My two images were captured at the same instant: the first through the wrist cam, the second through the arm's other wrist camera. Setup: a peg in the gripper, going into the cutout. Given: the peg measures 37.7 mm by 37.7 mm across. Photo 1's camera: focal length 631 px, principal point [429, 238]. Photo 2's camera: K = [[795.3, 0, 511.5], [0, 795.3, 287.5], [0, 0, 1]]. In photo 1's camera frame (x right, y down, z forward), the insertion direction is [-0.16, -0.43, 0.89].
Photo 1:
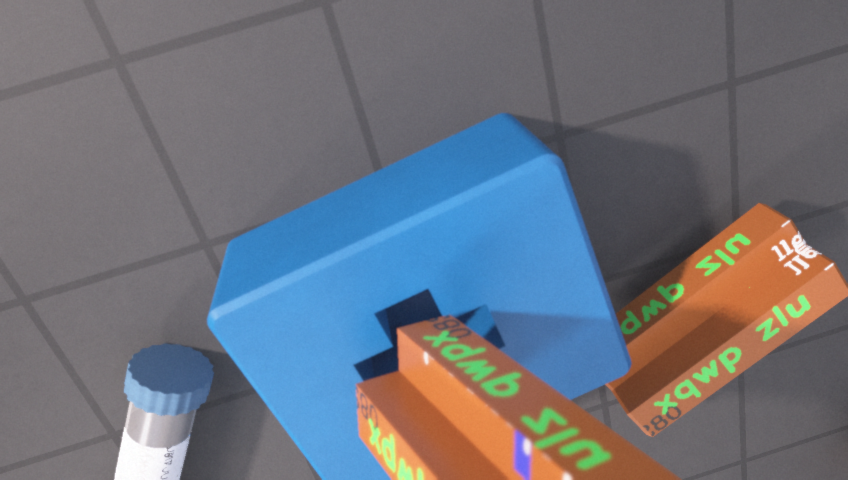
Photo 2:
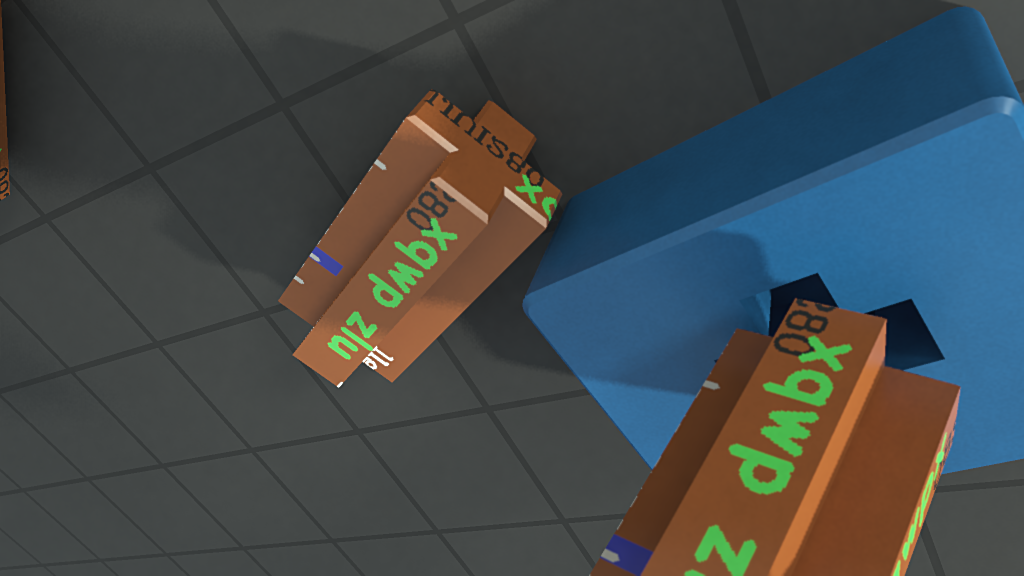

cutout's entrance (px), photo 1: [430, 355]
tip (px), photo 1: [423, 386]
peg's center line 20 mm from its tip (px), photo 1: [465, 426]
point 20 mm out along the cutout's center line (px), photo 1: [444, 404]
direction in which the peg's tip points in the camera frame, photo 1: [-0.49, -0.26, 0.83]
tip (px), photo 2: [842, 377]
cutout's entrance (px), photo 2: [823, 359]
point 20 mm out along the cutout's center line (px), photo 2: [824, 436]
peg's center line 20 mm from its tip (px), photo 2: [801, 463]
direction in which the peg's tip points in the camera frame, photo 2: [0.55, -0.66, 0.51]
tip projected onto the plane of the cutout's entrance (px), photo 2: [841, 346]
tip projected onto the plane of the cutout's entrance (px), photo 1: [418, 366]
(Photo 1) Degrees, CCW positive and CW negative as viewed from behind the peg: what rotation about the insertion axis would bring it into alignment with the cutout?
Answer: 25°
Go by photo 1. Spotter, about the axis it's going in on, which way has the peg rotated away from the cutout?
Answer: Clockwise
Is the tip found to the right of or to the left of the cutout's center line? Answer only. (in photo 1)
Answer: left
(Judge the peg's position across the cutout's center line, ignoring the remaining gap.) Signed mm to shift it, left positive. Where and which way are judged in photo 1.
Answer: -4 mm
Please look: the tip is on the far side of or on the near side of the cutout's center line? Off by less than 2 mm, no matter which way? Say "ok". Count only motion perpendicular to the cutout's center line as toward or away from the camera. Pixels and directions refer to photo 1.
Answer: far side
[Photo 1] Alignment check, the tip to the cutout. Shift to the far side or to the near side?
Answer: near side
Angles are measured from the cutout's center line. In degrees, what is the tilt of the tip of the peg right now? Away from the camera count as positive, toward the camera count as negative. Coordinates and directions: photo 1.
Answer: +3°
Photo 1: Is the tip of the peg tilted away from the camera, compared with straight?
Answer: Yes
